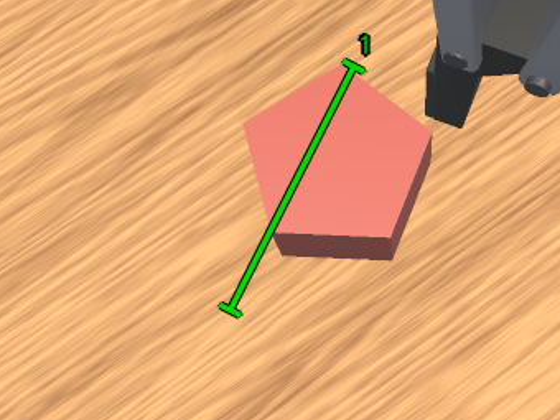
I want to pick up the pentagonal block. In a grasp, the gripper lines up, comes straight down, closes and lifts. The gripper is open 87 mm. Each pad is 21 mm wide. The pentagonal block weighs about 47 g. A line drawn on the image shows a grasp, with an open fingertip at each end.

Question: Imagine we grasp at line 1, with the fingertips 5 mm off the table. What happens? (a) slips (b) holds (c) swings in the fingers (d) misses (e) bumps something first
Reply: b
